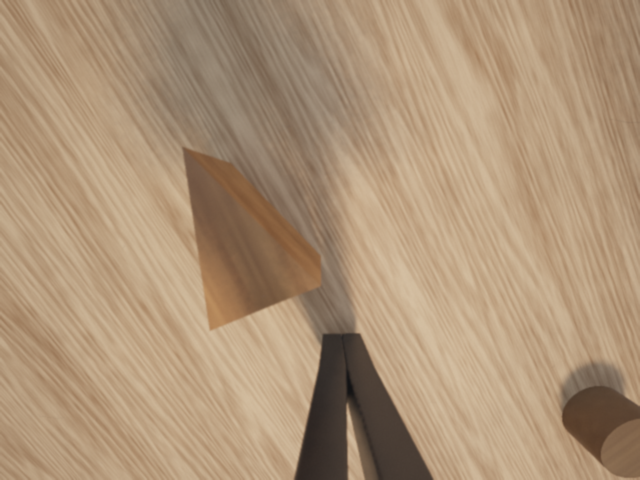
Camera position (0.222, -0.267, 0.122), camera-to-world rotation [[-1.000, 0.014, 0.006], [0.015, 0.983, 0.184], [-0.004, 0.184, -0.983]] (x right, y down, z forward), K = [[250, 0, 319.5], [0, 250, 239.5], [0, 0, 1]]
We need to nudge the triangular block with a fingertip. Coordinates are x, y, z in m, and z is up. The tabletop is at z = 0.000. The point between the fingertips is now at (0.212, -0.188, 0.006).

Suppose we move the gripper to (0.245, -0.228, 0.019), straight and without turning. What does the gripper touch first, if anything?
The triangular block

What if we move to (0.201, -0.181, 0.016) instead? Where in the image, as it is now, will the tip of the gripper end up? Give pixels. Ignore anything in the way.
(367, 374)

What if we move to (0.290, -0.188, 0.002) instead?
(194, 345)

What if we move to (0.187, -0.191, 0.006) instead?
(389, 343)
